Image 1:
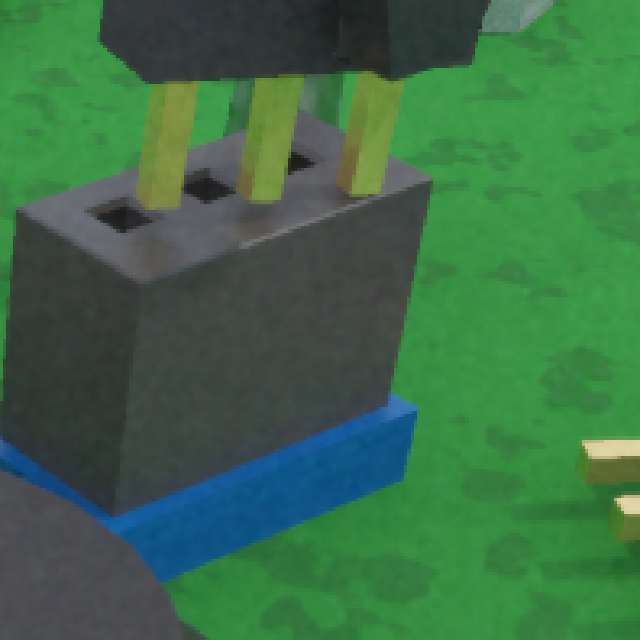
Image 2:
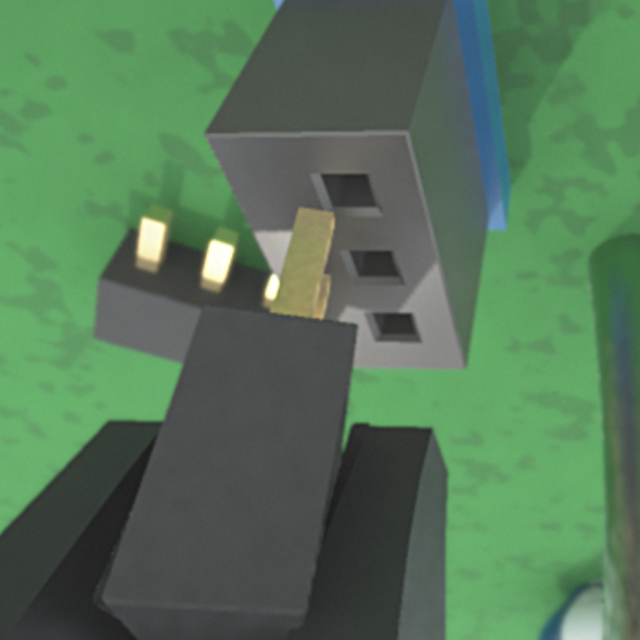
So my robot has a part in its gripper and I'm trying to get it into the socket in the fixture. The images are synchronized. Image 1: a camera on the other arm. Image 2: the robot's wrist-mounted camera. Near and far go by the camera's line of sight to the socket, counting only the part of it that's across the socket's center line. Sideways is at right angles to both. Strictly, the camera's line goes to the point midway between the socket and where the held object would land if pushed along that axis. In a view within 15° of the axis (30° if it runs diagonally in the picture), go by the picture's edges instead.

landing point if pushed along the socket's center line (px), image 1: [256, 206]
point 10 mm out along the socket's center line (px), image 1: [219, 98]
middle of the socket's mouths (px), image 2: [372, 268]

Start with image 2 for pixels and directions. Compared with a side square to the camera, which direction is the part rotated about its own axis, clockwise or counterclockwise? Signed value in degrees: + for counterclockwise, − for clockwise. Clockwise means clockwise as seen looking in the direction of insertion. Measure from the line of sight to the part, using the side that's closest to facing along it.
6
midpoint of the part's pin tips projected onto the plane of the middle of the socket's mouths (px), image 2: [317, 272]
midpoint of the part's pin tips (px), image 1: [258, 195]

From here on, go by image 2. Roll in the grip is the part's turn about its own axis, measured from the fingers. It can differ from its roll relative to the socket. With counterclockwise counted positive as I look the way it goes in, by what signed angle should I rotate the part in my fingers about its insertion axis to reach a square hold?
18°

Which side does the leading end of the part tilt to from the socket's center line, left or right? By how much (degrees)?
left, 5°

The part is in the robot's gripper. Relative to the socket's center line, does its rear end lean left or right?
right

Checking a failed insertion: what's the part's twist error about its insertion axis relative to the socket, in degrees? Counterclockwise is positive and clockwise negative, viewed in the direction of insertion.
-18°

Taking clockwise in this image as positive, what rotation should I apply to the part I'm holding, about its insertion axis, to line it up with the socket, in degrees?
-18°

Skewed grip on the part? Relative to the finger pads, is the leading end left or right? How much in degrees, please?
left, 3°

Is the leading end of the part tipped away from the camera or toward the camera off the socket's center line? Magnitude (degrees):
toward, 4°

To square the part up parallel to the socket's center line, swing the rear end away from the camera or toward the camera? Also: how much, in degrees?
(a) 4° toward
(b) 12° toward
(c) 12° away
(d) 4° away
a
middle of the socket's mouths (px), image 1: [207, 184]
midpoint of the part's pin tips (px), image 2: [314, 281]
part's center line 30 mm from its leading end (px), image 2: [248, 551]
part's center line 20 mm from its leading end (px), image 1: [292, 8]
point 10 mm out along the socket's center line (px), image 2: [352, 338]

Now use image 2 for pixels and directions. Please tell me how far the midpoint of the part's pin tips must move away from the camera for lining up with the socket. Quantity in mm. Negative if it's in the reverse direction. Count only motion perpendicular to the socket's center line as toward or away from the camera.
-4

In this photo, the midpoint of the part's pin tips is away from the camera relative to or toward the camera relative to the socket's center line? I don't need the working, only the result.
away

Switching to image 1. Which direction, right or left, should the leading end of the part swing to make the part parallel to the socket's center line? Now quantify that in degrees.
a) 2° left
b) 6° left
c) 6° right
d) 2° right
d

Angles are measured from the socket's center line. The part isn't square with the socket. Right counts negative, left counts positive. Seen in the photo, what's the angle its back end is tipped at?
-2°
